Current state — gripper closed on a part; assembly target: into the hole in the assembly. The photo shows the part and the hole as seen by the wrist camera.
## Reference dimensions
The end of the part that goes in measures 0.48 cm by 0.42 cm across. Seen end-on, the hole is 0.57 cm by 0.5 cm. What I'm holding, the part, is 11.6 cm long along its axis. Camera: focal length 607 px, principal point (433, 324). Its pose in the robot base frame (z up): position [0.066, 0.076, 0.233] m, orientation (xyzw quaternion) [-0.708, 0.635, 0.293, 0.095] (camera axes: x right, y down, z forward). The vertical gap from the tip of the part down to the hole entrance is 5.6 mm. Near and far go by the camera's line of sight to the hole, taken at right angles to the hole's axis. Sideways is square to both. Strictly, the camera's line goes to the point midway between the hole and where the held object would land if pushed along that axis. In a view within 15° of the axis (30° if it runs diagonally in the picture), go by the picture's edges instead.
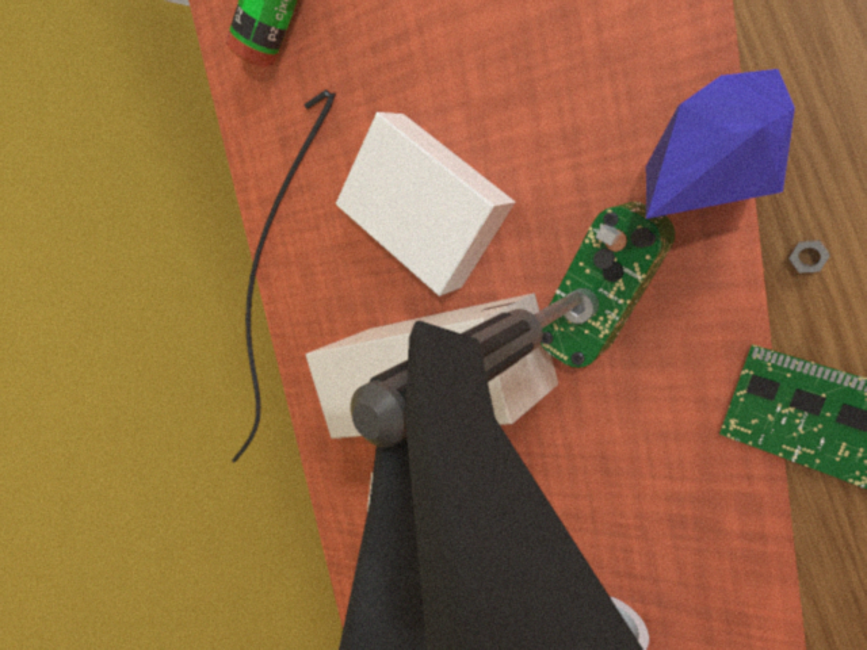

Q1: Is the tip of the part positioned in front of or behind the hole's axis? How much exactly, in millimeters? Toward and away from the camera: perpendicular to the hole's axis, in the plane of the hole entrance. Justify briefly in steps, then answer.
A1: Tip at (577, 298), hole at (577, 307)
Gap along the axis ≈ 5.6 mm
Pushed straight in, it lands at (583, 294)
Its miss has a component of 12.0 px toward the viewer
Scale that way ≈ 2.68 px/mm
Offset = 12.0 / 2.68 = 4.5 mm
Answer: in front, 4.5 mm
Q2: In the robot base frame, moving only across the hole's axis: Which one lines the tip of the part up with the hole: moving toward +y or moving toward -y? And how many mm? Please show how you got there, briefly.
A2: Move toward the bottom of the picture ≈ 2.8 mm, along [-0.78, -0.63, 0.00]
Move away from the viewer ≈ 4.5 mm, along [-0.63, 0.78, 0.00]
y: 2.8 × -0.63 + 4.5 × 0.78 = 1.7 mm
Answer: +y, 1.7 mm
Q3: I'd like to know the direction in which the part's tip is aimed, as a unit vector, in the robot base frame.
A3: [0.00, 0.00, -1.00]
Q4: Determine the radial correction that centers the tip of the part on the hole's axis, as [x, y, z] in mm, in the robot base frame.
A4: [-5.0, 1.7, 0.0]
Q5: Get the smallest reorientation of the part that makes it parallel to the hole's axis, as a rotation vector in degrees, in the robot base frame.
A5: [0, 0, 0]
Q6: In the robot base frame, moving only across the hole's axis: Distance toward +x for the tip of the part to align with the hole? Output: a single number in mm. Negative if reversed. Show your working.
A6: Move toward the bottom of the picture ≈ 2.8 mm, along [-0.78, -0.63, 0.00]
Move away from the viewer ≈ 4.5 mm, along [-0.63, 0.78, 0.00]
x: 2.8 × -0.78 + 4.5 × -0.63 = -5.0 mm
Answer: -5.0
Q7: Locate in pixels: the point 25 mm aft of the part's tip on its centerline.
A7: (549, 314)
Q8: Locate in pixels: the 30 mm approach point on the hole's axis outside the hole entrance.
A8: (544, 328)
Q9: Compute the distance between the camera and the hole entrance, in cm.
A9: 22.1 cm
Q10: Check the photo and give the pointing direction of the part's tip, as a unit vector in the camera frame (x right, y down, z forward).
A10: [0.54, -0.24, 0.81]
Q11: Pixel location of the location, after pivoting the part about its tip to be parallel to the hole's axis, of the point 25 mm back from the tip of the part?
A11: (549, 314)
